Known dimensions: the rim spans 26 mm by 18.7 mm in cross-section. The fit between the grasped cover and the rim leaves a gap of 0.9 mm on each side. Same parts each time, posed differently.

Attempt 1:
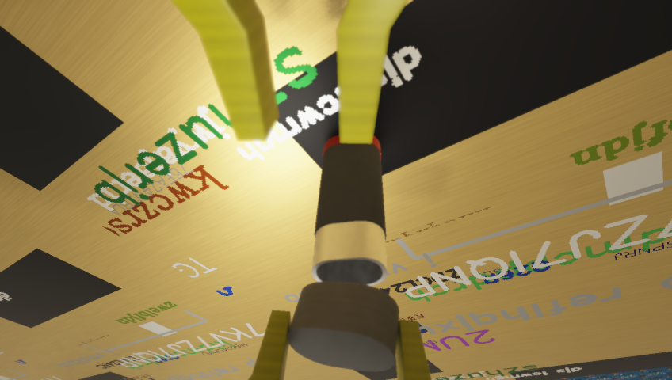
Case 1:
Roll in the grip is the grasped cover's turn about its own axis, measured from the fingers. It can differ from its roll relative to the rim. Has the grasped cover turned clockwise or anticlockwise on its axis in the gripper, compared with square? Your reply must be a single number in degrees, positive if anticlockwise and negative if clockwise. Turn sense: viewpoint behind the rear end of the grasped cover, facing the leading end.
+16

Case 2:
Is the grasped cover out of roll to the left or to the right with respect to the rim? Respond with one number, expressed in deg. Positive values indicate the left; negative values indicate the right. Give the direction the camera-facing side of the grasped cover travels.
+1

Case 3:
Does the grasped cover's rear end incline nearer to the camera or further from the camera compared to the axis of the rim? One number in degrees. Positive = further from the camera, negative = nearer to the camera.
-3

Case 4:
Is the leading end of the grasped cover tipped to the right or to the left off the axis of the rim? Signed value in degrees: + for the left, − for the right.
-10

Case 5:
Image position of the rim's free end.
(349, 273)

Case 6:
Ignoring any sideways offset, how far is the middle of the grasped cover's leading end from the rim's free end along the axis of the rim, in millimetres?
10.7 mm

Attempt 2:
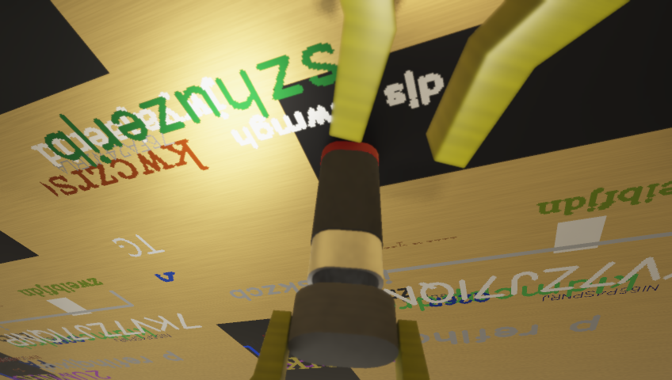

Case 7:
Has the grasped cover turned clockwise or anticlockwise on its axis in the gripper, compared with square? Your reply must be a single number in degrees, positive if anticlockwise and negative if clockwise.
0

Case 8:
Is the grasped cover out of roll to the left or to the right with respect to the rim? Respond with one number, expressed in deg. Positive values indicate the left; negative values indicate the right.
0

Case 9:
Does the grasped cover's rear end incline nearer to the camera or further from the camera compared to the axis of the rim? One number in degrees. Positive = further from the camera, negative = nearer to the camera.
0

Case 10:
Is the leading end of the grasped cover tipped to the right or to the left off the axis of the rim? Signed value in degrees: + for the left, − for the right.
0

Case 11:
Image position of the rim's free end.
(345, 282)

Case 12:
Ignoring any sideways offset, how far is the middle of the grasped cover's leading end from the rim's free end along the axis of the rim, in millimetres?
7.6 mm

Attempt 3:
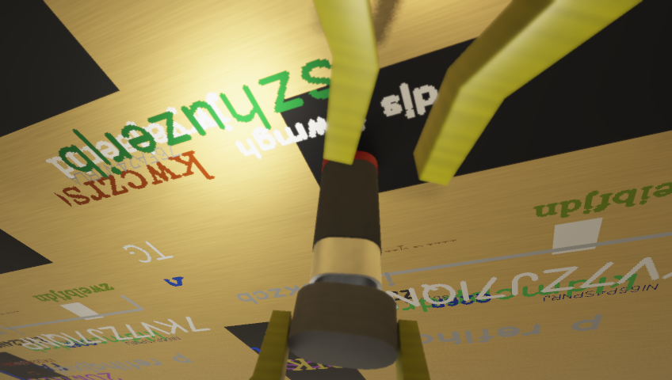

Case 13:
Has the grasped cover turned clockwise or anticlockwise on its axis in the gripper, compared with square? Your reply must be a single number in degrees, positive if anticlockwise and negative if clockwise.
0

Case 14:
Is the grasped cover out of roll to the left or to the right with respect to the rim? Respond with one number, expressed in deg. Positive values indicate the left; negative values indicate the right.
-1

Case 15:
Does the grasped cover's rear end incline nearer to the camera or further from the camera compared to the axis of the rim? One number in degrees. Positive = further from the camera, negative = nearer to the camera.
0

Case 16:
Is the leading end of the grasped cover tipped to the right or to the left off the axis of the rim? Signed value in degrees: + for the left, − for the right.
-3

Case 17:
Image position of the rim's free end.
(345, 287)

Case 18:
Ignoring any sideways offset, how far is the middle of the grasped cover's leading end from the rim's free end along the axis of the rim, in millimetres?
9.6 mm

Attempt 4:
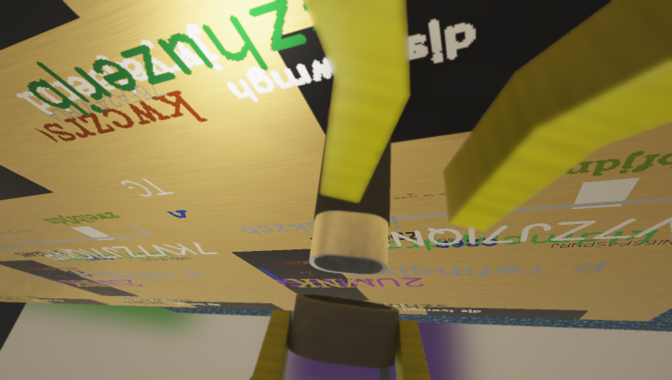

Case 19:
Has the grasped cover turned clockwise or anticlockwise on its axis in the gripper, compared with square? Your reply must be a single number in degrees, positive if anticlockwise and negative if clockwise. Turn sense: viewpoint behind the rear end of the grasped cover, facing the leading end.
-7

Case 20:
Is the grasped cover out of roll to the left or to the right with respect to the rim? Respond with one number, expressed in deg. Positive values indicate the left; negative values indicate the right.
-8

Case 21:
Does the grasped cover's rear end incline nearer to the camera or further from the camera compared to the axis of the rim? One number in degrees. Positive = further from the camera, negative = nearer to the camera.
+18

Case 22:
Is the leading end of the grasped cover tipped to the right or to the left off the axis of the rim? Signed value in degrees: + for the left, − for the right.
-3

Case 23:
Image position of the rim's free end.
(348, 265)

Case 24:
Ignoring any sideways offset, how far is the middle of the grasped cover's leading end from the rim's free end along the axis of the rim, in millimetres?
11.7 mm

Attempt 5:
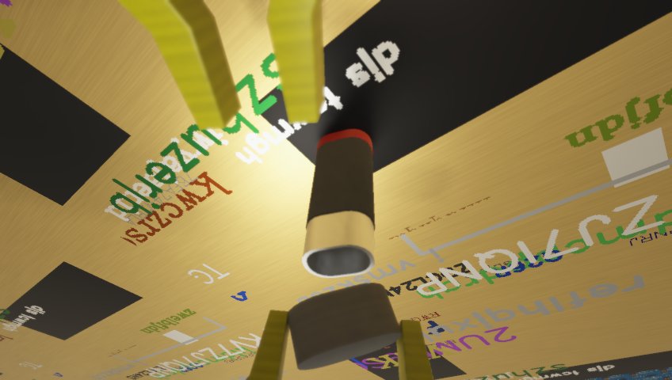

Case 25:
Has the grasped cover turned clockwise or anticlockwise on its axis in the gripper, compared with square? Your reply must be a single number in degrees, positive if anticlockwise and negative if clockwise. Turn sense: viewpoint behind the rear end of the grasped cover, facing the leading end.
-2

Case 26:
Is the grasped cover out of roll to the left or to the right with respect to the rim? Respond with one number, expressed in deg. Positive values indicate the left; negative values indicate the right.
-20

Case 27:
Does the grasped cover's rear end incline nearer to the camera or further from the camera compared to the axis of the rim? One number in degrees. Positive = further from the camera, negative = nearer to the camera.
+11

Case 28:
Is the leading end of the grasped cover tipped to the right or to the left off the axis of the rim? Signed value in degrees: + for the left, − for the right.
+19

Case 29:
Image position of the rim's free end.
(338, 262)

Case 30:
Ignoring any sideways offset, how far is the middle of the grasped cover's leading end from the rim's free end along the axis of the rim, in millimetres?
15.7 mm

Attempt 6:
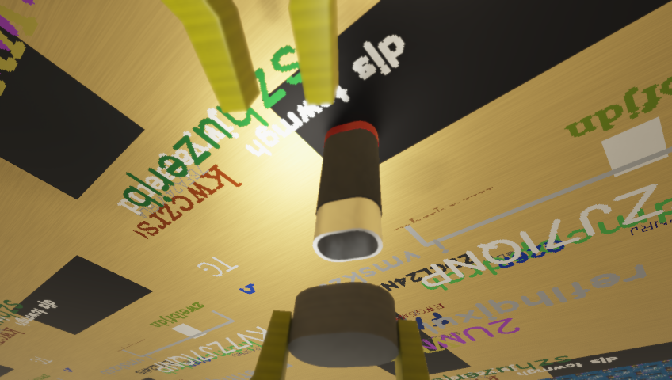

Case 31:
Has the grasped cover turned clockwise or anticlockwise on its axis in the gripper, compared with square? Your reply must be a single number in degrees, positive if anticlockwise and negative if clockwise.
+21

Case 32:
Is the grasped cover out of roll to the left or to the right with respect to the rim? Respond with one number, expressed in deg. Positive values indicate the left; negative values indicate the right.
0

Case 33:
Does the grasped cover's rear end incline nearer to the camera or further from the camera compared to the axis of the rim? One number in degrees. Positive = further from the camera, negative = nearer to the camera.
0

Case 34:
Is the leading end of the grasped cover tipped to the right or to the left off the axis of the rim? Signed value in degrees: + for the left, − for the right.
0

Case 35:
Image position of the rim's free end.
(347, 246)

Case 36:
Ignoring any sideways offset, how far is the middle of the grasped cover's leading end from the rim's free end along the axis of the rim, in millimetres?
22.9 mm

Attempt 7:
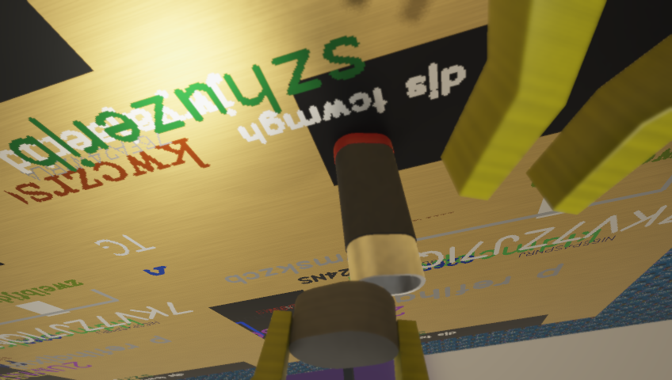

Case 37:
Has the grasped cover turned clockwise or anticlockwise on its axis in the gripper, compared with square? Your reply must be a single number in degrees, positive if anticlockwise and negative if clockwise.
+30

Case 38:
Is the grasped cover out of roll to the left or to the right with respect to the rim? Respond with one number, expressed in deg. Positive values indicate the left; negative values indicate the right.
+33

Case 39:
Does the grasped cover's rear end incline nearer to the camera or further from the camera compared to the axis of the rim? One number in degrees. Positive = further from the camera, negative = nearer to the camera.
-9

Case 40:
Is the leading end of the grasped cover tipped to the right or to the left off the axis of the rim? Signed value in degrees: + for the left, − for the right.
-7

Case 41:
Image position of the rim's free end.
(388, 285)

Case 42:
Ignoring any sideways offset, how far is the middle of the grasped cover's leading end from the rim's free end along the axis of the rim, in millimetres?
6.6 mm

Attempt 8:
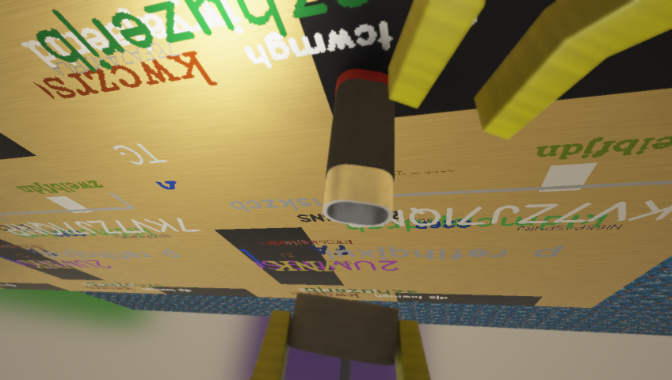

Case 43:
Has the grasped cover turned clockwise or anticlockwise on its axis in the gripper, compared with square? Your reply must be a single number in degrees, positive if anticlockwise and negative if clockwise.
+7

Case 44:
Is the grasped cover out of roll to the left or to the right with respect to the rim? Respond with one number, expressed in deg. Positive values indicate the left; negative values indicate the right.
+13

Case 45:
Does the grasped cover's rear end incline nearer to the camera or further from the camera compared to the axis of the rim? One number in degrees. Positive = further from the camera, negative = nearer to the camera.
+11

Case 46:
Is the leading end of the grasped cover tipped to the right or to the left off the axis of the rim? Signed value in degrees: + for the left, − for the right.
-4

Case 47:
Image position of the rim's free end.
(357, 214)

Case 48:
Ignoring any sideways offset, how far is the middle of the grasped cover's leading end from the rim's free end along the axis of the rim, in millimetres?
32.3 mm
